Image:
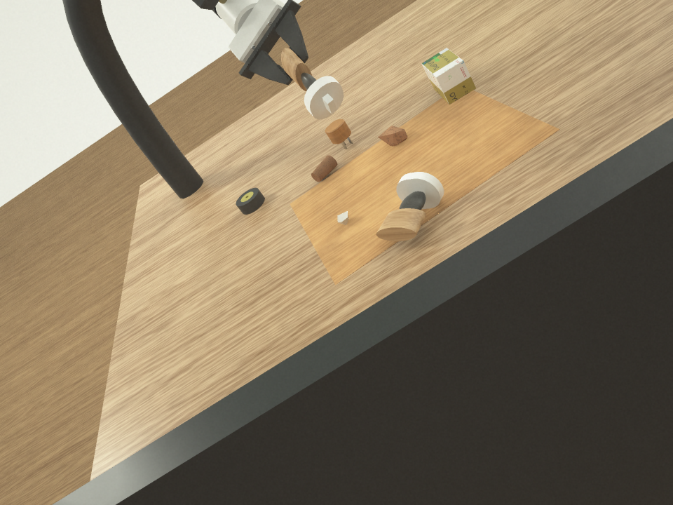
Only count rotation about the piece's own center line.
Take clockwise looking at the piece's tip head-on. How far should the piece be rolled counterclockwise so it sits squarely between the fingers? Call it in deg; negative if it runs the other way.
27
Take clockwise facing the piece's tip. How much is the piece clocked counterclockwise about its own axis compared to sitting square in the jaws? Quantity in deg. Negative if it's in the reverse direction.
-27
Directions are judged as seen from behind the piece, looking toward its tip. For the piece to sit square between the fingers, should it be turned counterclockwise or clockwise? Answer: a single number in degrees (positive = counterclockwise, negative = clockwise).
-27
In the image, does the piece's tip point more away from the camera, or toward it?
Toward
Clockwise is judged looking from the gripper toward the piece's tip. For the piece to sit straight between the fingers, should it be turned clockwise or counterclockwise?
Clockwise
